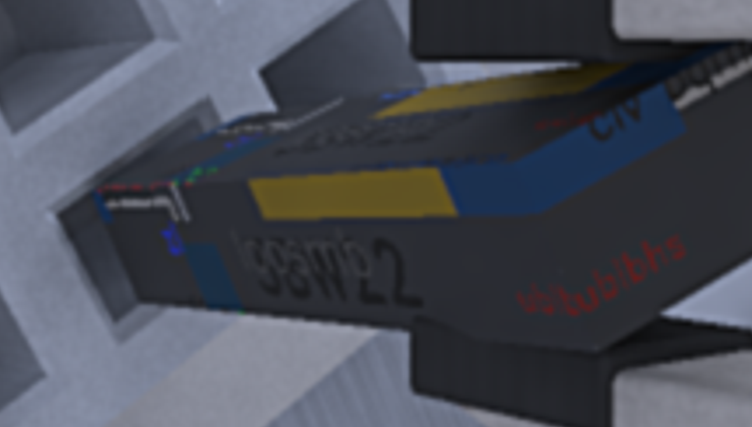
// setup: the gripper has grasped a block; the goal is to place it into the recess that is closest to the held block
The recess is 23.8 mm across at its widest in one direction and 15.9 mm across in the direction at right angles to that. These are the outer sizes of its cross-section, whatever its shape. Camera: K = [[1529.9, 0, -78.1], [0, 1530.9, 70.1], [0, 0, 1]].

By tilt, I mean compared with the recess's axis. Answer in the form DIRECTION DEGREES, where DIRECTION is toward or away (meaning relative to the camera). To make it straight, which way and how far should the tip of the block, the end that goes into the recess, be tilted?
toward 8
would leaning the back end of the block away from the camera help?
yes
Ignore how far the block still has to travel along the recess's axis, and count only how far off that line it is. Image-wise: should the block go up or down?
Down
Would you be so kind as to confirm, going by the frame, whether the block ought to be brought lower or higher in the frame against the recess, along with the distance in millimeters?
Lower, 1.6 mm
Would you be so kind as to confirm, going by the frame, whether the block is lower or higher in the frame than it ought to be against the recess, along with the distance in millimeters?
Higher, 1.6 mm
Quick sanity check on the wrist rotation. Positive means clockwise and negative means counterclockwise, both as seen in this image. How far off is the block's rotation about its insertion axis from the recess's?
7°
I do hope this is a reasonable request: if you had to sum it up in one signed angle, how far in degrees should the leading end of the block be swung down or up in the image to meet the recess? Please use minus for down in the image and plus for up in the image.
+2°
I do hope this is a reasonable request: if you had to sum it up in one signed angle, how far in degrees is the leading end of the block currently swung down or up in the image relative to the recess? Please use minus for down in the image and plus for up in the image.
-2°
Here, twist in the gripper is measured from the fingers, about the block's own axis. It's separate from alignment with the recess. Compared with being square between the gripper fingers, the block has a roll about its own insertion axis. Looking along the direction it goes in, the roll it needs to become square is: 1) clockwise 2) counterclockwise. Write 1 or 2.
1
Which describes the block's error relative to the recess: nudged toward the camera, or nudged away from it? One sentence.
It's nudged away from the camera.
